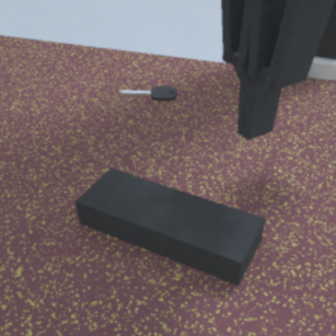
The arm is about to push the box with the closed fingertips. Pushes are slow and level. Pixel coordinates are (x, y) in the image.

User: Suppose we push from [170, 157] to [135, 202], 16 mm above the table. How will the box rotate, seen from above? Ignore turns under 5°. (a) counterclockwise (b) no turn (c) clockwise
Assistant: a
